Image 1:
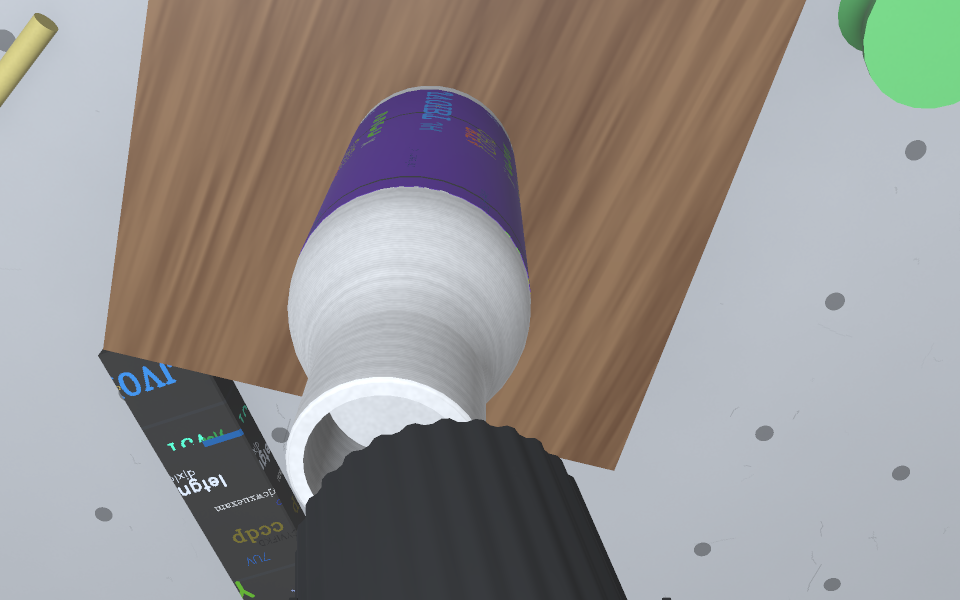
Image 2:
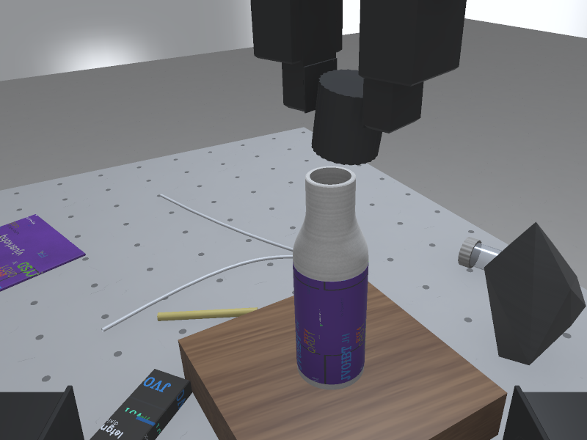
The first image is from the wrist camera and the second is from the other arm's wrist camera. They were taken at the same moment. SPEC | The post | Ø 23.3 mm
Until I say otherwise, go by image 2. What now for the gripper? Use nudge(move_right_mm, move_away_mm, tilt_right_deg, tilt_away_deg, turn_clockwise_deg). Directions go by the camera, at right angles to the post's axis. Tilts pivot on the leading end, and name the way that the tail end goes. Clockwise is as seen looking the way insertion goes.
nudge(-6.3, 3.7, -7, 7, 0)
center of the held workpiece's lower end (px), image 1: [443, 542]
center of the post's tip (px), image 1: [385, 466]
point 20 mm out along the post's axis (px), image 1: [367, 586]
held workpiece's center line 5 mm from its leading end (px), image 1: [450, 575]
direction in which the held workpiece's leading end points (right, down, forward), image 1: [-0.17, -0.43, 0.89]
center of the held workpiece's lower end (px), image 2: [344, 148]
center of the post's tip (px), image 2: [330, 175]
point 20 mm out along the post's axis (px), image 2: [330, 134]
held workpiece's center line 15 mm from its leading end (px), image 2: [349, 116]
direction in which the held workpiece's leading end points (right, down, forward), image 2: [-0.08, 0.80, 0.59]
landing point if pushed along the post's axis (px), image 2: [344, 179]
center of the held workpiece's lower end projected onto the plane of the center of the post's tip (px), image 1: [447, 458]
